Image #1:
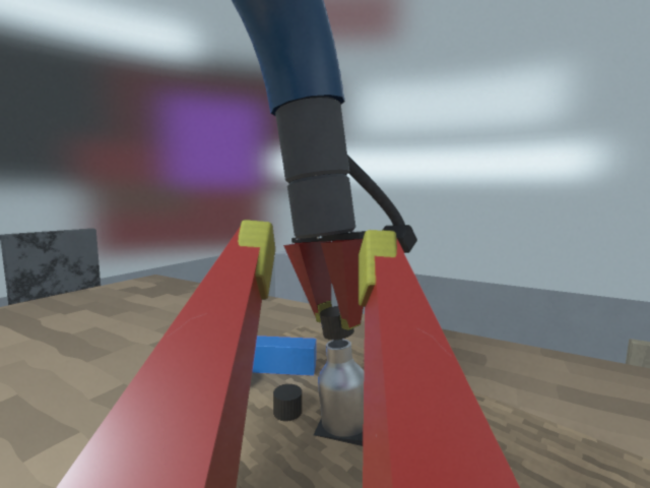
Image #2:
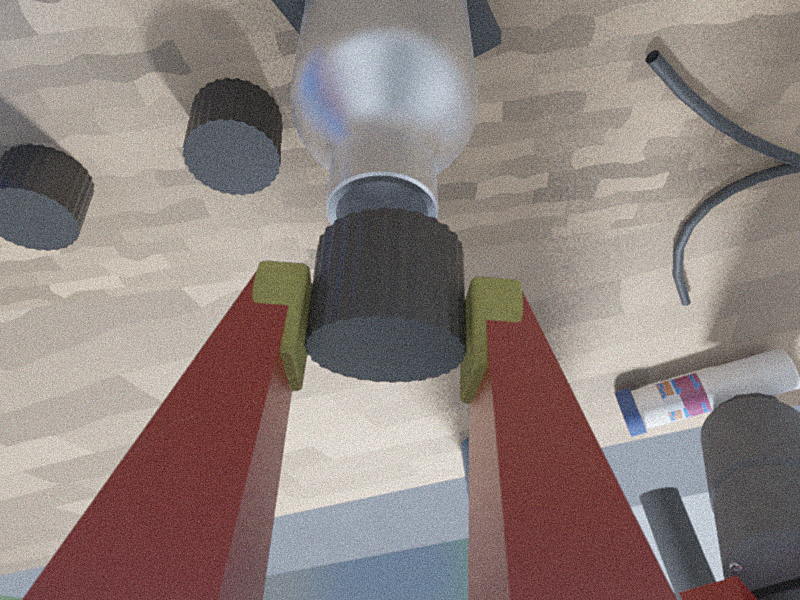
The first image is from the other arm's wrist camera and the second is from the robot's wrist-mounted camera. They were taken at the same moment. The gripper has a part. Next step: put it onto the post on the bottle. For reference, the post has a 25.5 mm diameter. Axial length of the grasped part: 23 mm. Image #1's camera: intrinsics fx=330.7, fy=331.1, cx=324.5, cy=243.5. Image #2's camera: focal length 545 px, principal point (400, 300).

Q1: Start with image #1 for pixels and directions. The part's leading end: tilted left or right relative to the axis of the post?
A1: right
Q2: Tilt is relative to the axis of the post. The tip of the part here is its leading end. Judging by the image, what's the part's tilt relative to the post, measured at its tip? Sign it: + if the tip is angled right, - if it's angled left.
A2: 4°
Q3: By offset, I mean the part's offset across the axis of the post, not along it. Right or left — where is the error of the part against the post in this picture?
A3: Right
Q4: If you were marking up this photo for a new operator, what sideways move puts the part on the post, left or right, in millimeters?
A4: Left, 1.5 mm
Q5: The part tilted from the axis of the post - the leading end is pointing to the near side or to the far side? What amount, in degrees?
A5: far side, 1°
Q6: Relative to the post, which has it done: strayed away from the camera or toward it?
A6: toward
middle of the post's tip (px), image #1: (338, 343)
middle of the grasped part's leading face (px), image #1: (338, 333)
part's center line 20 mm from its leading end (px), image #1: (335, 314)
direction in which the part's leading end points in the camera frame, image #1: [0.17, 0.98, 0.12]
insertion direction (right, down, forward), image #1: [0.10, 0.99, 0.11]
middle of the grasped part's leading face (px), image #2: (390, 254)
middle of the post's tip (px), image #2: (382, 215)
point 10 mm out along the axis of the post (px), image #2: (381, 250)
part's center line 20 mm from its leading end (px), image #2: (386, 338)
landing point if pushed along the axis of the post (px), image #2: (390, 214)
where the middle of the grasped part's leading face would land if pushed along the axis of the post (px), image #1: (339, 344)
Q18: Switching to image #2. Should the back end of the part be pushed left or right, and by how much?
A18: Right, 2°
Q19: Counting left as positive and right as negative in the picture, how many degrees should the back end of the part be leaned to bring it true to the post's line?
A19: -2°
